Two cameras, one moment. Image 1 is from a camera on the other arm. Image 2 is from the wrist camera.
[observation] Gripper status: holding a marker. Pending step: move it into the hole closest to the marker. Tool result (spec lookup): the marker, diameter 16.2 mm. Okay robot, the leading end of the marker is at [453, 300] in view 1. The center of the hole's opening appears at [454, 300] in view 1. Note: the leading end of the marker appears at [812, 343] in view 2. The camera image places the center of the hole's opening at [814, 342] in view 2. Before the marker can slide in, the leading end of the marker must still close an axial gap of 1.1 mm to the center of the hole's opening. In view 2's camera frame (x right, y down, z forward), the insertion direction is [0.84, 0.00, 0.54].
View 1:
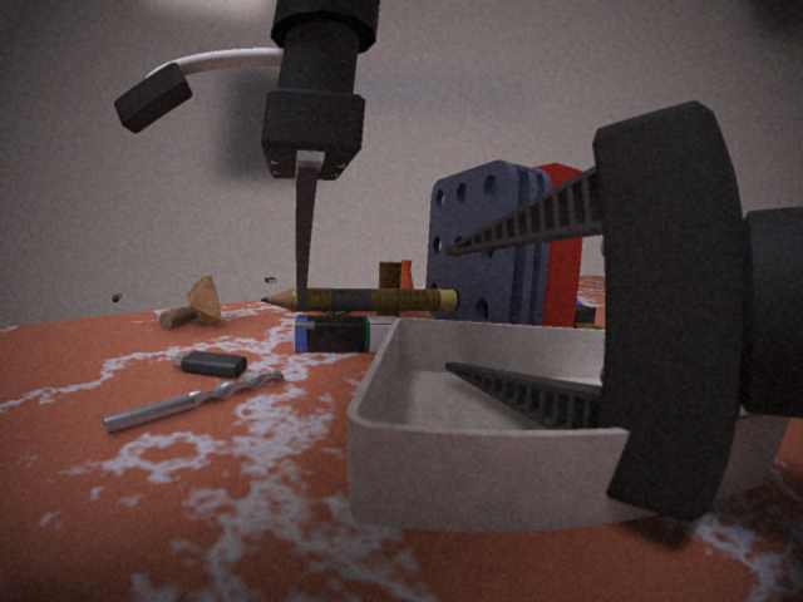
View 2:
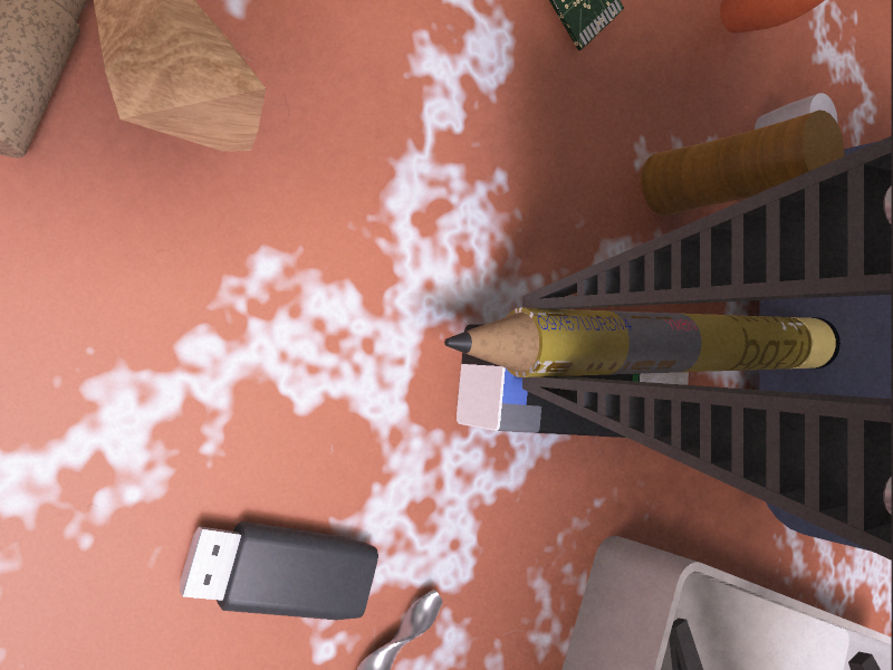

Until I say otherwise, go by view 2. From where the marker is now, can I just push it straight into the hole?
Yes. It's lined up and straight, so slide it straight in.

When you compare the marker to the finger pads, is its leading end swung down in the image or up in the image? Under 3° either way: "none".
none

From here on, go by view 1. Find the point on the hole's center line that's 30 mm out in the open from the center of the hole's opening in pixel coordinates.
[417, 300]

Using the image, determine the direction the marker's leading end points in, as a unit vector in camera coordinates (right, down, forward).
[0.95, 0.00, 0.32]

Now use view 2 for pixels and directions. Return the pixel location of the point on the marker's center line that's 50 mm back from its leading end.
[712, 342]

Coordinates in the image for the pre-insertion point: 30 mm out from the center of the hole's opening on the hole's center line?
[757, 343]

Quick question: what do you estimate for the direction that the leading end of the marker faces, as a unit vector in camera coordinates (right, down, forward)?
[0.84, 0.01, 0.54]

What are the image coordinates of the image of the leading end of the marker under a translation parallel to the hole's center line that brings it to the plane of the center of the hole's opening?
[814, 343]

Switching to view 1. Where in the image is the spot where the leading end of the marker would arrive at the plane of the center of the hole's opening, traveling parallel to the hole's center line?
[454, 300]
